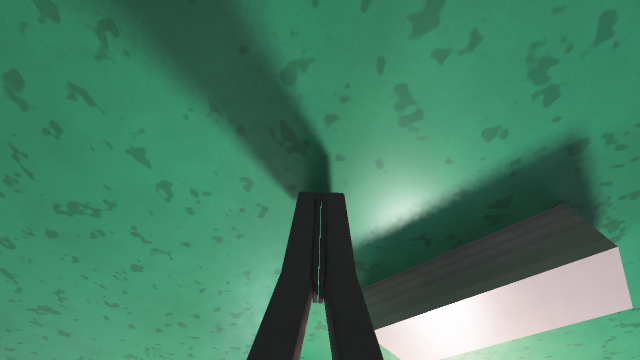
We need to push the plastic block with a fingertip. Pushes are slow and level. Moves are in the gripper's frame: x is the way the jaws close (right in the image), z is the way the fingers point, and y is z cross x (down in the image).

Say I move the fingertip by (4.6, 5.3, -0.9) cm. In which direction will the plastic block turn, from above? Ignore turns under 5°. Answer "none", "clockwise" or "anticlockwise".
anticlockwise

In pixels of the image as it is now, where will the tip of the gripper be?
(415, 298)

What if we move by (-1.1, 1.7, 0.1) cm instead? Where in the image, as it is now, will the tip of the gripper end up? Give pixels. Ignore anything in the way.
(293, 233)

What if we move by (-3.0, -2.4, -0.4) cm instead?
(215, 160)

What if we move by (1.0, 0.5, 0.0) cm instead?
(348, 219)

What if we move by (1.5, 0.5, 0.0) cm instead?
(360, 218)
